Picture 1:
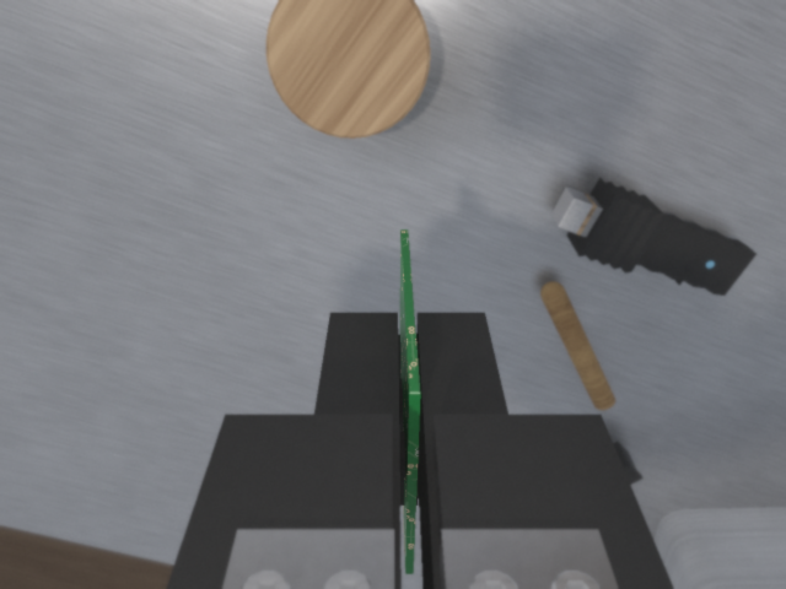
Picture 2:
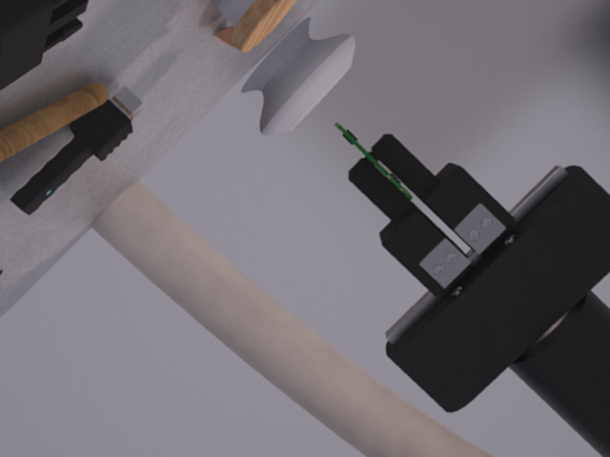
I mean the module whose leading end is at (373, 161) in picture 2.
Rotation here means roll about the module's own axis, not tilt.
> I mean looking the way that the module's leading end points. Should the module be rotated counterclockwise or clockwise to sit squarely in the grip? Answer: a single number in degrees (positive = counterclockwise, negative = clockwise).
-1
